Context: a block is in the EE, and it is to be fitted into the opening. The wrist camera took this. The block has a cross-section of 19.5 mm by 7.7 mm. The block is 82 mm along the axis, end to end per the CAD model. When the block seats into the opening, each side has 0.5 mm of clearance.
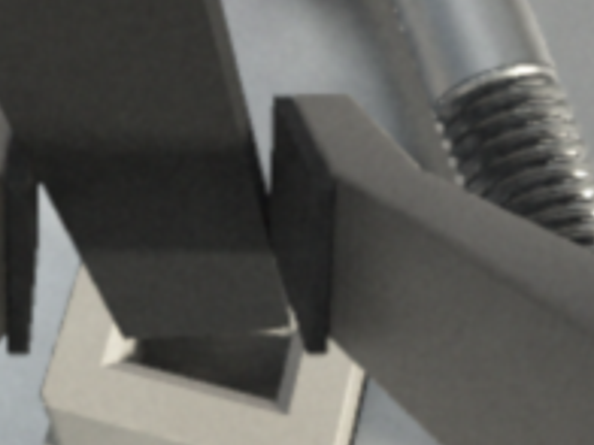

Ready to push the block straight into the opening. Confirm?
No. Tilt the block's tail end 8° right and 4° toward the camera, pivoting on its bottom. Twist it 16° clockwise, as seen from its tail end. Then slide it straight in.
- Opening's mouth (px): (205, 344)
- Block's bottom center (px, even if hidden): (205, 305)
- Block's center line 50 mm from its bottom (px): (124, 90)
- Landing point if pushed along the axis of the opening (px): (205, 345)
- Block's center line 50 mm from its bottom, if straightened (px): (207, 119)
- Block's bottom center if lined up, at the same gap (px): (206, 304)
